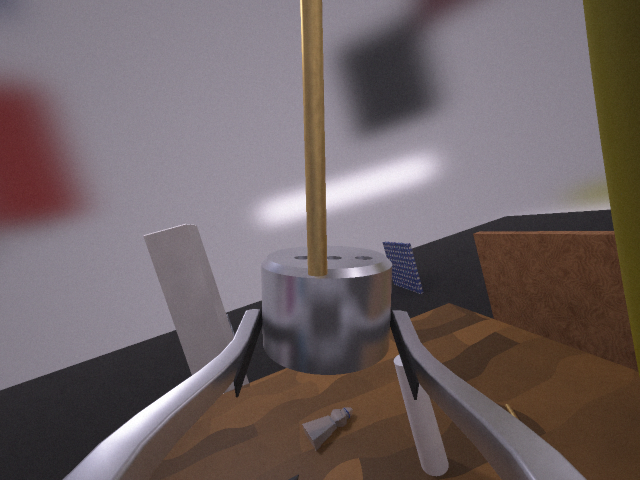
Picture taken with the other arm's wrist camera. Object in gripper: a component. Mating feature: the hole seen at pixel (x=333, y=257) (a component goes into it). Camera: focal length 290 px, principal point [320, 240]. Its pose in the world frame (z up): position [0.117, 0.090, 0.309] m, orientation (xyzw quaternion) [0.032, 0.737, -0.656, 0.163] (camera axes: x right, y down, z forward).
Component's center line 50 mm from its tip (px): [313, 78]
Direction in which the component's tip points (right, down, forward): [0.02, 0.99, 0.13]
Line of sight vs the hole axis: 78°
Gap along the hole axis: 0 mm
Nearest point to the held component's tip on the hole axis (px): [333, 257]
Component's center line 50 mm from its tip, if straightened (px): [317, 77]
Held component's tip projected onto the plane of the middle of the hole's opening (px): [317, 274]

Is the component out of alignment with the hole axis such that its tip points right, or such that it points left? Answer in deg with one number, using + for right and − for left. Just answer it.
1

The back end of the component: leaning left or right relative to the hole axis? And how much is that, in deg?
Left, 1°

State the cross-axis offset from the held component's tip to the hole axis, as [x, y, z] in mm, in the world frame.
[-1.3, -23.3, -0.4]

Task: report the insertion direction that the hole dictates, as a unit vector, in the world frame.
[0.29, 0.00, -0.96]

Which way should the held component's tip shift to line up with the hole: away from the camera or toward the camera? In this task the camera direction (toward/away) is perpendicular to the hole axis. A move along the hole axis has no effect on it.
Away

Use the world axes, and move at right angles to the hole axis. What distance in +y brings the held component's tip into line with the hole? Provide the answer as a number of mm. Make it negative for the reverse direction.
-23

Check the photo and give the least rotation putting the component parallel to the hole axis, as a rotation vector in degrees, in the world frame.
[0, -1, 0]
